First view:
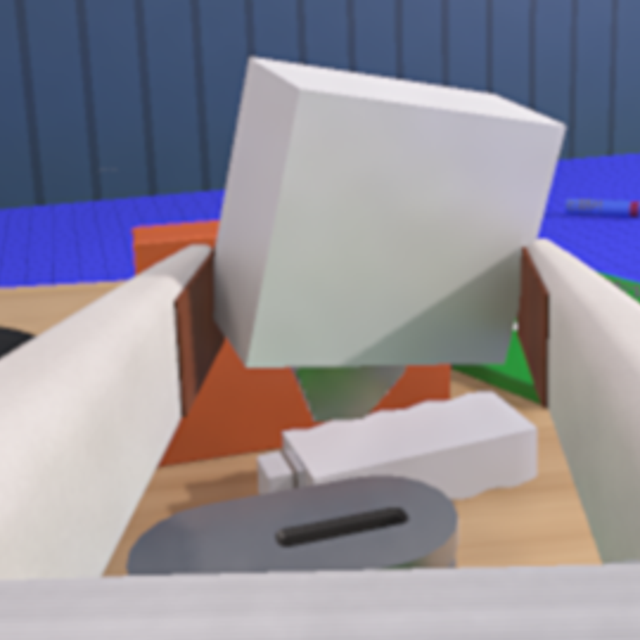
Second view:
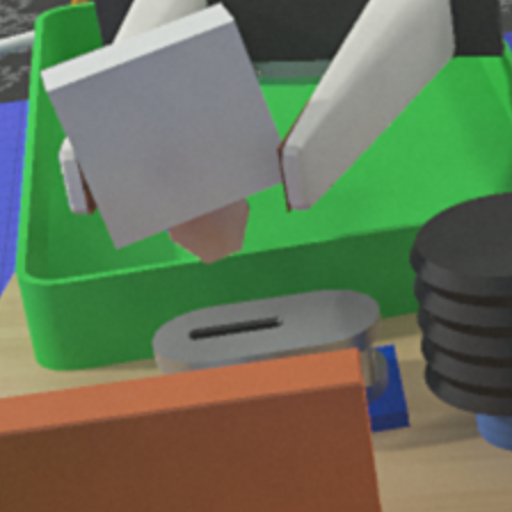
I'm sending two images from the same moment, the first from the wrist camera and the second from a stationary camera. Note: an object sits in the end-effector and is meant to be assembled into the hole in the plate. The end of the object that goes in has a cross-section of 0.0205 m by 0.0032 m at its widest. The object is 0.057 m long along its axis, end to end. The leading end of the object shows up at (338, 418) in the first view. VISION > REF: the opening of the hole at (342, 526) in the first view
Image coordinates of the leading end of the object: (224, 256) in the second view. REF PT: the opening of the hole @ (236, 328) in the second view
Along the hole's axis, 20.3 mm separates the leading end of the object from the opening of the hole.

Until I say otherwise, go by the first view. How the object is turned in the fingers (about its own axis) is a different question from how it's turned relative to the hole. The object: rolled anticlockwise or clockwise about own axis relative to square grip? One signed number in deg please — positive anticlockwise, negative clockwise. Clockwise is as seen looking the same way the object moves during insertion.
27

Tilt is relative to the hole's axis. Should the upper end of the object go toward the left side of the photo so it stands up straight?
Yes

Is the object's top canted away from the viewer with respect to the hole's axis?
no

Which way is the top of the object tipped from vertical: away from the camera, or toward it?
toward

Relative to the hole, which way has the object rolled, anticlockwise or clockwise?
anticlockwise

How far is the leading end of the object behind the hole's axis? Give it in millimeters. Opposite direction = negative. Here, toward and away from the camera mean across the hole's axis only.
-0.1

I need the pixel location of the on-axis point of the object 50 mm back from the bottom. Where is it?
(400, 134)

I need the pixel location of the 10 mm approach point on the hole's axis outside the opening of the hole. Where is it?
(341, 473)

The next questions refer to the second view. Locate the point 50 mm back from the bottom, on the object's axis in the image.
(147, 72)

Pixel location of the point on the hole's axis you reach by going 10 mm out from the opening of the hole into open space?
(230, 293)

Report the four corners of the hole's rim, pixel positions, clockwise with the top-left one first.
(192, 331), (278, 318), (279, 325), (193, 338)

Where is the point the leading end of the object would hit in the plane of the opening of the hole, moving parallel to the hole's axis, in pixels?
(236, 328)

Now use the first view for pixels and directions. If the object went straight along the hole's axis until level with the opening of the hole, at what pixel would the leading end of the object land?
(342, 526)

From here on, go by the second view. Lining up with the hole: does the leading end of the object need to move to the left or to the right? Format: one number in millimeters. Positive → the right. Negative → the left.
-0.1
